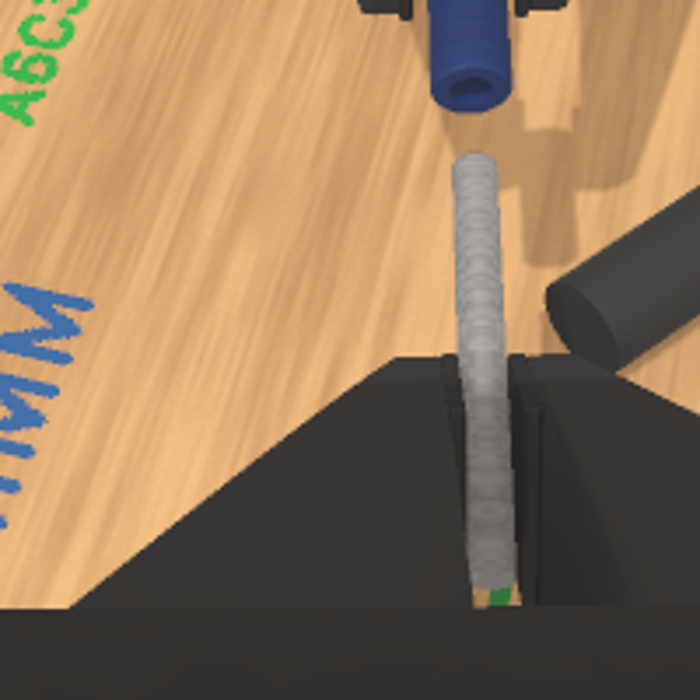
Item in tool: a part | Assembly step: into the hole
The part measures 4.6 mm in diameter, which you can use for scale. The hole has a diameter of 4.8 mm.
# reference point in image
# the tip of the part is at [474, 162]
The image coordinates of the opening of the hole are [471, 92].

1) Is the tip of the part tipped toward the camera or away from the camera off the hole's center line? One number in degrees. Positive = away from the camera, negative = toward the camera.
+2

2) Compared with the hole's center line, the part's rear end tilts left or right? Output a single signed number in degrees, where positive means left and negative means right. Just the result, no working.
0
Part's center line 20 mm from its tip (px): [481, 339]
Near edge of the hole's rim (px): [470, 77]
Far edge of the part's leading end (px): [474, 173]
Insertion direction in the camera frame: [0.01, -0.91, 0.42]
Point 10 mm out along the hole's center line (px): [475, 174]
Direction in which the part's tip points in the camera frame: [0.02, -0.90, 0.44]
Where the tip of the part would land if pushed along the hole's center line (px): [471, 91]
